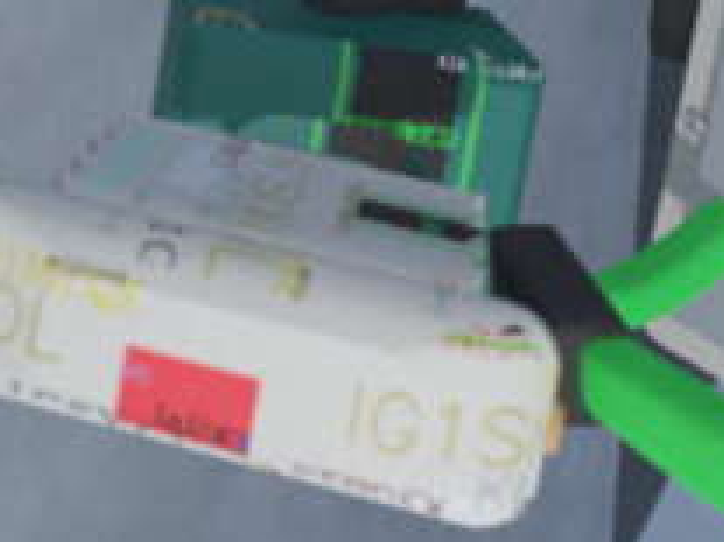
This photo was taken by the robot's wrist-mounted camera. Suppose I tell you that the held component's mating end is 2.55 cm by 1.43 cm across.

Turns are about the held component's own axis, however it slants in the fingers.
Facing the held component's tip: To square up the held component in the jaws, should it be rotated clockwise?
Yes
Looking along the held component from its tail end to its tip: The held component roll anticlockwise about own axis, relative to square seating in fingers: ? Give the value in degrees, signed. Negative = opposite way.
-12
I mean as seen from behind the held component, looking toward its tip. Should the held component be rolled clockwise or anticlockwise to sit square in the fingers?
Anticlockwise
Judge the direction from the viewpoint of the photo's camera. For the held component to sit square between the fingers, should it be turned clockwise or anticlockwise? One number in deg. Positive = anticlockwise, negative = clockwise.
+12
